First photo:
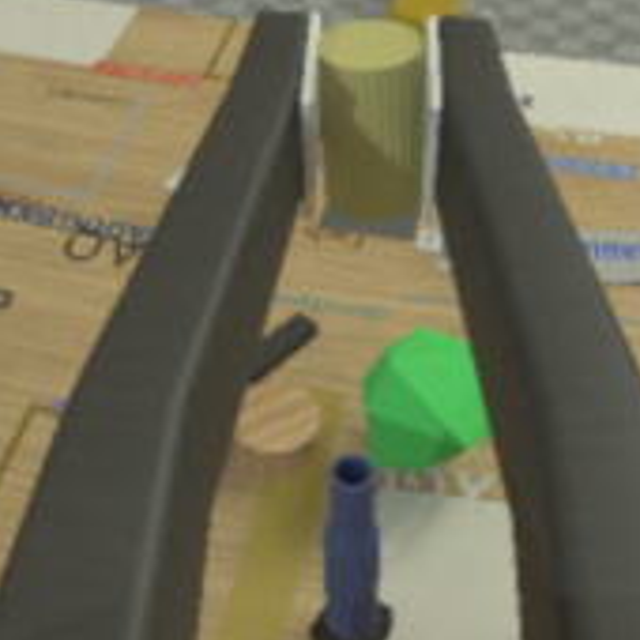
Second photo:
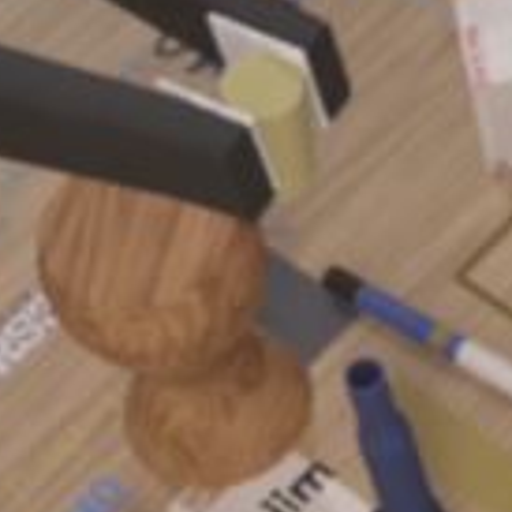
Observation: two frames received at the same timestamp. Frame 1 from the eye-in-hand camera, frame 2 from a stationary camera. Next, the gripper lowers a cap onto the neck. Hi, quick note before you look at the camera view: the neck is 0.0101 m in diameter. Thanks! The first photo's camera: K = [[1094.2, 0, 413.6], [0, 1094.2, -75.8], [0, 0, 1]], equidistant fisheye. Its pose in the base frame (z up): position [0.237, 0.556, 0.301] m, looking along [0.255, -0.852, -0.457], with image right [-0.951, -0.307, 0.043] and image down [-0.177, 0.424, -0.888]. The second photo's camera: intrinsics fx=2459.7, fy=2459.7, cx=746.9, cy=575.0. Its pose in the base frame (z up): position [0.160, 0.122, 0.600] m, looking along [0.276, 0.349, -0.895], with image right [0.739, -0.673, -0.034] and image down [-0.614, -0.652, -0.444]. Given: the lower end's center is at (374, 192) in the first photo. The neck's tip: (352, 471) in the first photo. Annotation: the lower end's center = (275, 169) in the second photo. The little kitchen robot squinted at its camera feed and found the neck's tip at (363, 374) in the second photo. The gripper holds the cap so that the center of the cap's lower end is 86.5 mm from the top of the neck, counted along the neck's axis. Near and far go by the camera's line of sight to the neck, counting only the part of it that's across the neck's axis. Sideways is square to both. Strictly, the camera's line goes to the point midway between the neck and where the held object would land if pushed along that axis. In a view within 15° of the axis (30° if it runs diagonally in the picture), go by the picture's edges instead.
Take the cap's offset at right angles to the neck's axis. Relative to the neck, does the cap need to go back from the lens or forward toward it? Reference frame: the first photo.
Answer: Back from the lens, 2.0 mm.
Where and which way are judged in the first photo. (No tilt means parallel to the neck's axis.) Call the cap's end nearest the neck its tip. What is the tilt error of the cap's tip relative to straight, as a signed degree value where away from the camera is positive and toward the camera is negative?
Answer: -5°
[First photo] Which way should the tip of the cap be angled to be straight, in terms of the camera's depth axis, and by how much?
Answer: Away from the camera, 5°
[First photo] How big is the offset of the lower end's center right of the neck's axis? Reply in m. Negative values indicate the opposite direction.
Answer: 0.0033
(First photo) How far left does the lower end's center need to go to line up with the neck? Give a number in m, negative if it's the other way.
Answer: 0.0033
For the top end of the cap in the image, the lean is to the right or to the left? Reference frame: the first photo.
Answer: left
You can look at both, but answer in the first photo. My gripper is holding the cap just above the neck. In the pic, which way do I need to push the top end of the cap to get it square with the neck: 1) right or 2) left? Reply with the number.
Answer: 1
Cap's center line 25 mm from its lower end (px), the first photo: (370, 63)
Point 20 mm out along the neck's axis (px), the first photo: (352, 419)
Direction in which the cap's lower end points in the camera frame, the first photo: [0.01, 0.93, 0.37]
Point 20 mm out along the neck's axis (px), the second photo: (348, 330)
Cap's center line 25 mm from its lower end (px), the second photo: (263, 96)
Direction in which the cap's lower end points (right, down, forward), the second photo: [-0.07, 0.44, 0.89]
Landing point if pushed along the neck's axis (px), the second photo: (349, 381)
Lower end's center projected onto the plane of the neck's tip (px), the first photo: (367, 479)
